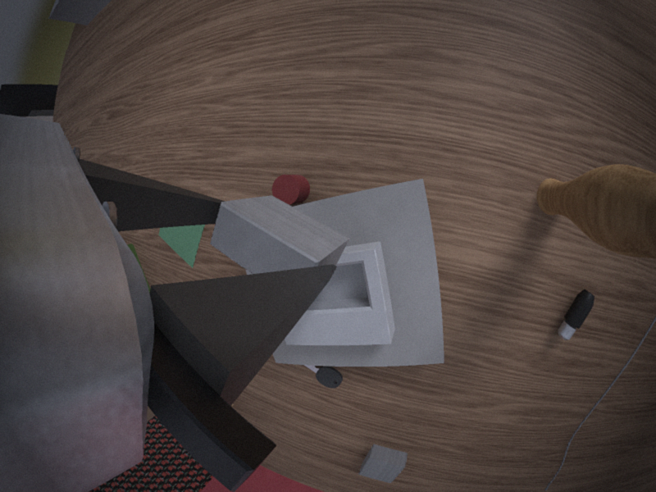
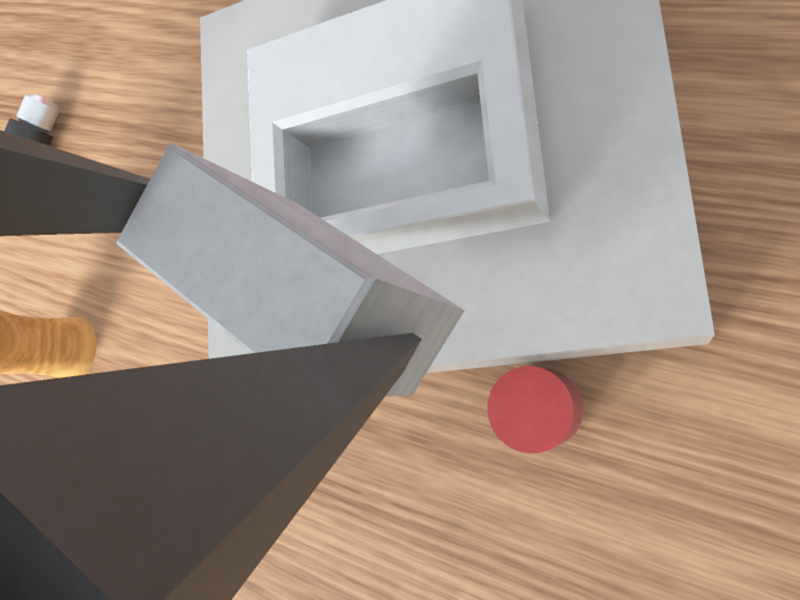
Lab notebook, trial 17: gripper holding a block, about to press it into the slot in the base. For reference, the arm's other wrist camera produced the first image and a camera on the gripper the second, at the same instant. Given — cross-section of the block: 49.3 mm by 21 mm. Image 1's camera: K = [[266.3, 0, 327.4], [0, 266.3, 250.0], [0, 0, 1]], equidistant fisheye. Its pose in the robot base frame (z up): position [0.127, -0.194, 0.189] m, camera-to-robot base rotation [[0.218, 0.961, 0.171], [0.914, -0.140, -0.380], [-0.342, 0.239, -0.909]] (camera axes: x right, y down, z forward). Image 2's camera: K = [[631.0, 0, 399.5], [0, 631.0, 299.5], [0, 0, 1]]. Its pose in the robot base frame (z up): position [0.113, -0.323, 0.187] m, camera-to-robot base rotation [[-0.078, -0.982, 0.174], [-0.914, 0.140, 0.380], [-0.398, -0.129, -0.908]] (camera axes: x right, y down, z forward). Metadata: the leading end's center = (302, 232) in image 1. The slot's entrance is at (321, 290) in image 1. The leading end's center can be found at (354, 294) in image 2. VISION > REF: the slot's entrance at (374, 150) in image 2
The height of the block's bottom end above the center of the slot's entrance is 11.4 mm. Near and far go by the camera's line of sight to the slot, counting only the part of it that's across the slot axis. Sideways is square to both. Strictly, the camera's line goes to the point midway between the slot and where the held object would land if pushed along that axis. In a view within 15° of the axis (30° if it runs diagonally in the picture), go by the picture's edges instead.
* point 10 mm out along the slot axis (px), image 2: (355, 135)
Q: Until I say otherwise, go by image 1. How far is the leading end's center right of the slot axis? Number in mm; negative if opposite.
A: -6.4
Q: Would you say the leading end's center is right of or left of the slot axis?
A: left
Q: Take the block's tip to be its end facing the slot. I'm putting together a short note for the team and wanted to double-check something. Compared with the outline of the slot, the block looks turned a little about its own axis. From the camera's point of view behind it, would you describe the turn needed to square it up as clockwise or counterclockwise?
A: Counterclockwise
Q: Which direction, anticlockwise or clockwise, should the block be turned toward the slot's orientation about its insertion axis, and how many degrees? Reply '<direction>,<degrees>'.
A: anticlockwise,39
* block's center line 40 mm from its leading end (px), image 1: (261, 250)
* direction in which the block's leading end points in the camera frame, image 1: [0.33, -0.24, 0.91]
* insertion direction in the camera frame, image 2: [0.40, 0.13, 0.91]
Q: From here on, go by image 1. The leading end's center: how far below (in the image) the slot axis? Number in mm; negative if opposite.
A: -37.5
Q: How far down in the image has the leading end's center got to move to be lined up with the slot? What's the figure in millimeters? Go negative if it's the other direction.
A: 37.5
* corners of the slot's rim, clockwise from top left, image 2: (278, 126), (475, 69), (486, 178), (282, 223)
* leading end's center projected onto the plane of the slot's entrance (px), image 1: (310, 229)
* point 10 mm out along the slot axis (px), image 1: (314, 297)
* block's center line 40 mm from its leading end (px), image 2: (241, 262)
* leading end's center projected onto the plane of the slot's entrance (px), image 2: (375, 300)
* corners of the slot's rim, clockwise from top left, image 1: (277, 274), (360, 263), (369, 307), (288, 312)
